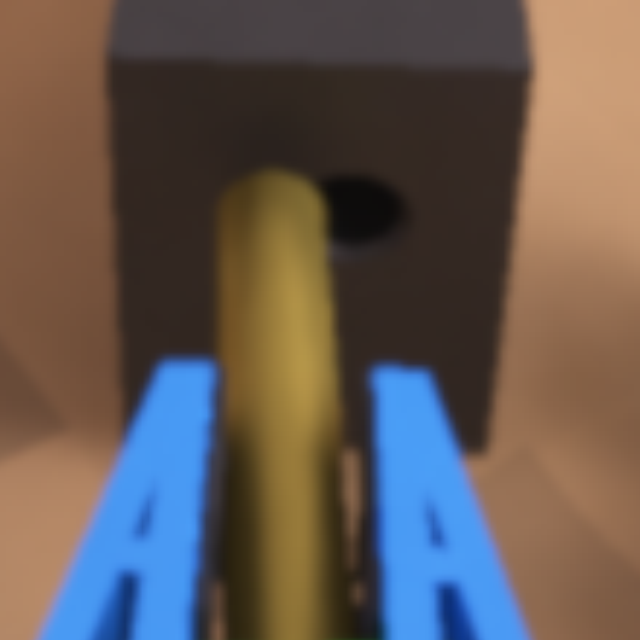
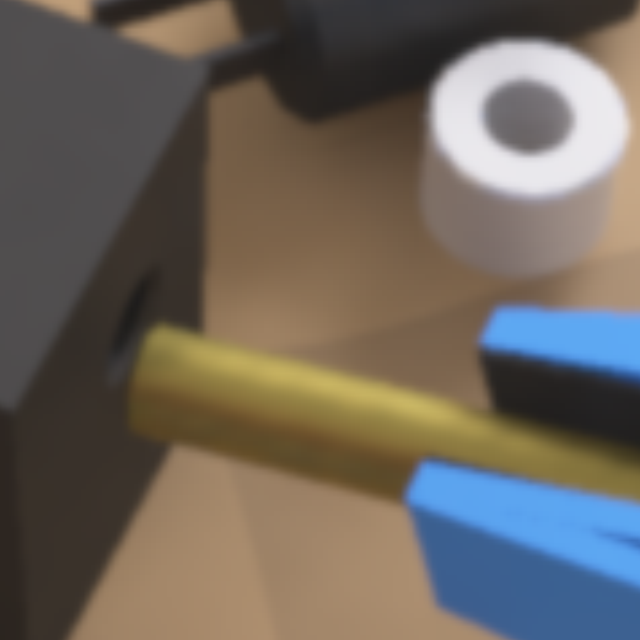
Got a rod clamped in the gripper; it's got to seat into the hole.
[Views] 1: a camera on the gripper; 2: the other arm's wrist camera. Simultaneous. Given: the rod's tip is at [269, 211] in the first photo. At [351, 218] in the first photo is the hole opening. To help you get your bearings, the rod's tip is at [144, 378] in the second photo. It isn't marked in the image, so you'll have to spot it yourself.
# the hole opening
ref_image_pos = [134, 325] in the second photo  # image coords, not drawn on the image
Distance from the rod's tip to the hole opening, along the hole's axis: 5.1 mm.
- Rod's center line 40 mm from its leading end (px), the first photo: [284, 519]
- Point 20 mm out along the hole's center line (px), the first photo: [351, 370]
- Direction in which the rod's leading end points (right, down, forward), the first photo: [-0.04, -0.46, 0.89]
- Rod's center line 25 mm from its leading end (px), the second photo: [390, 443]
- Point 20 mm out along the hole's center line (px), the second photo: [319, 398]
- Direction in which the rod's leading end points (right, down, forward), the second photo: [-0.92, -0.21, 0.33]
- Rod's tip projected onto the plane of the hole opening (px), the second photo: [96, 359]
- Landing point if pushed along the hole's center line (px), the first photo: [271, 175]

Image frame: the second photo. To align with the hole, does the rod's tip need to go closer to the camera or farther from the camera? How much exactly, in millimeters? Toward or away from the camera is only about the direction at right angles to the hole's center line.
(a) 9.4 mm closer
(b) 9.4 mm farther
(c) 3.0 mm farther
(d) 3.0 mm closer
b

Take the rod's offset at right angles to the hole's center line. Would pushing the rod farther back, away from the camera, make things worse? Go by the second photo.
No

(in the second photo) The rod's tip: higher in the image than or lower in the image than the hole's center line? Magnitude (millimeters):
Lower, 4.5 mm

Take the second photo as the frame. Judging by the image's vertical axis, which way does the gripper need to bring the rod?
Up

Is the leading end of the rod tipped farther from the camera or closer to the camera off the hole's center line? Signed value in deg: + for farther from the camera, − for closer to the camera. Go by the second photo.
5

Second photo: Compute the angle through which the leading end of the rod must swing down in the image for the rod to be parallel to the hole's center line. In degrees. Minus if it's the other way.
-7

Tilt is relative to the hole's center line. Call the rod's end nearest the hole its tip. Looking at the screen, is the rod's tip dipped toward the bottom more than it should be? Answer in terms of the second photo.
Yes
